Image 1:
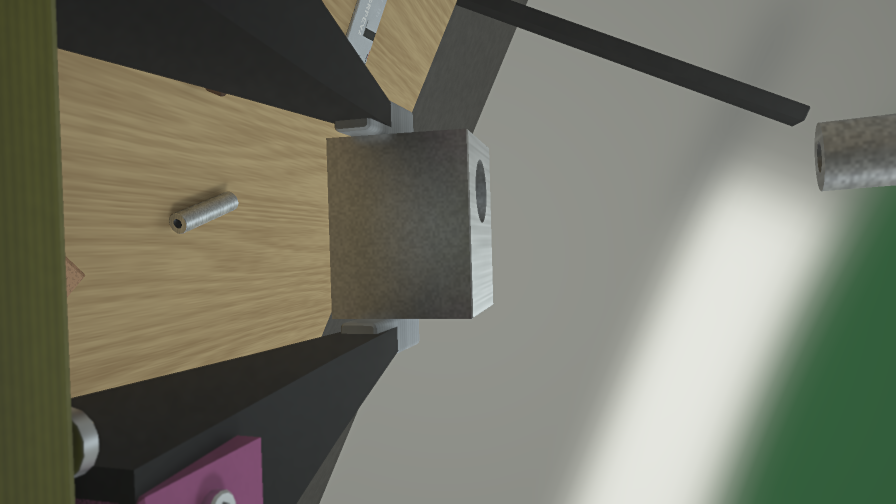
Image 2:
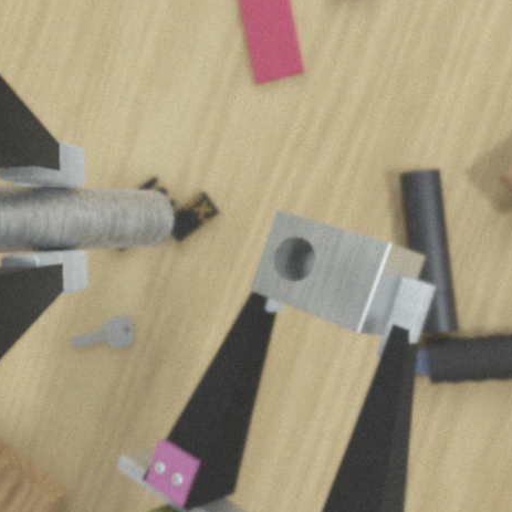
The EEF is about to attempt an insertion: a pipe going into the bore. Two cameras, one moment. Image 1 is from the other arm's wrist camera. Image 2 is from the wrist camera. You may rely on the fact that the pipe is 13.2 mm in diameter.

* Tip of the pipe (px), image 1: [819, 157]
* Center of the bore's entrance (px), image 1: [481, 191]
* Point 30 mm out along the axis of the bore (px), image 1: [625, 184]
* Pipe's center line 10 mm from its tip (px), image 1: [880, 151]
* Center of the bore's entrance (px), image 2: [294, 259]
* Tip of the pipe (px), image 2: [152, 218]
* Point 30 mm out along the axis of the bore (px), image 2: [243, 245]
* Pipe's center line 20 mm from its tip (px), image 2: [88, 218]
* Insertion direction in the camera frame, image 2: [0.65, 0.13, 0.75]
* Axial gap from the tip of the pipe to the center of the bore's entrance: 66.2 mm
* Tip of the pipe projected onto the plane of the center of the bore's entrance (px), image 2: [284, 253]
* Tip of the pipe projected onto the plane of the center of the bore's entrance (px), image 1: [481, 174]
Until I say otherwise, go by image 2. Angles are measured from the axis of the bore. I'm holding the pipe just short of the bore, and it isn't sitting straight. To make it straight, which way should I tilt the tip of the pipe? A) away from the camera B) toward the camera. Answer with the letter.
A
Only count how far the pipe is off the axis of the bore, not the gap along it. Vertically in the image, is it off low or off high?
High
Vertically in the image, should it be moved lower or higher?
Lower
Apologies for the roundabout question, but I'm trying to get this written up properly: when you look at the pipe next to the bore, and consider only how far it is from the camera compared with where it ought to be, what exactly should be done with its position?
Move it closer to the camera
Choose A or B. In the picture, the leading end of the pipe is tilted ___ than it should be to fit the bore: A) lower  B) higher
B
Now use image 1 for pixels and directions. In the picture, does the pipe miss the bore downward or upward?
It misses upward in the picture.
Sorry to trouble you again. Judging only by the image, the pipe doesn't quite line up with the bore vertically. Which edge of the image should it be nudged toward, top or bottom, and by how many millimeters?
Bottom, 3.5 mm
